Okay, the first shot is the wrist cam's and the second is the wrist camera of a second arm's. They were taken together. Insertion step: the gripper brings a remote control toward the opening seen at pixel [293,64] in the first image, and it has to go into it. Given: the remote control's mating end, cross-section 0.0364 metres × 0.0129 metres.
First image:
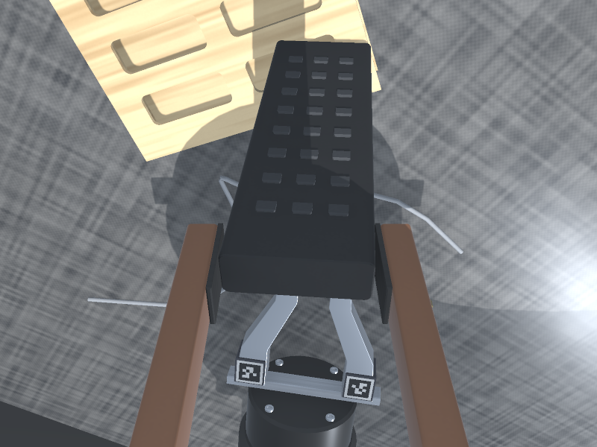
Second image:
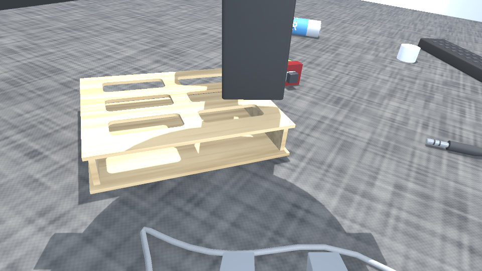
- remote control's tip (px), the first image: [323, 57]
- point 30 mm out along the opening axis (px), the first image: [289, 96]
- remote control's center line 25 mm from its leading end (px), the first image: [319, 87]
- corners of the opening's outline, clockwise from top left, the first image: [243, 62], [332, 32], [343, 66], [256, 94]
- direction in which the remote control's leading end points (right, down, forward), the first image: [0.08, -0.66, 0.75]
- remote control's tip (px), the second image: [252, 94]
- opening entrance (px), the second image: [231, 112]
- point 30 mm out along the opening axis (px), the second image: [234, 64]
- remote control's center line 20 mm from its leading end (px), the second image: [254, 63]
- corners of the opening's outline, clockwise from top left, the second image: [196, 110], [255, 103], [265, 114], [204, 123]
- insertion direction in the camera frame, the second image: [-0.09, 0.83, 0.55]
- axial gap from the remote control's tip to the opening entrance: 9 mm
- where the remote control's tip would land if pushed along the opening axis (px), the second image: [250, 108]
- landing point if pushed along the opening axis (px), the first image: [323, 48]
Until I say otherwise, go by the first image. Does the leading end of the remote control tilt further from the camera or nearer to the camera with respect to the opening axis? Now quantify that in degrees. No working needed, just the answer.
3° nearer
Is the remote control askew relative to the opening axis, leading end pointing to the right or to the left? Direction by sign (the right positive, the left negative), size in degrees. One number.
3
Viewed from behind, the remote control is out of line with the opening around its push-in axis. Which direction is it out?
Clockwise
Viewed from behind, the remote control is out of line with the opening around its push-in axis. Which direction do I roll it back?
Counterclockwise
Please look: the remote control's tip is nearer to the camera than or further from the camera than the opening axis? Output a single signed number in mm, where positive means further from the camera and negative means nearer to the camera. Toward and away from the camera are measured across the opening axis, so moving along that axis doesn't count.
-8
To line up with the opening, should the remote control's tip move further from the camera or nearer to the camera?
further
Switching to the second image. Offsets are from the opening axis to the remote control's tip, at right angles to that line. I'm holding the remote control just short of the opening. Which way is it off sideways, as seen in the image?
Right.
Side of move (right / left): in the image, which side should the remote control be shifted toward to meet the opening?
Left
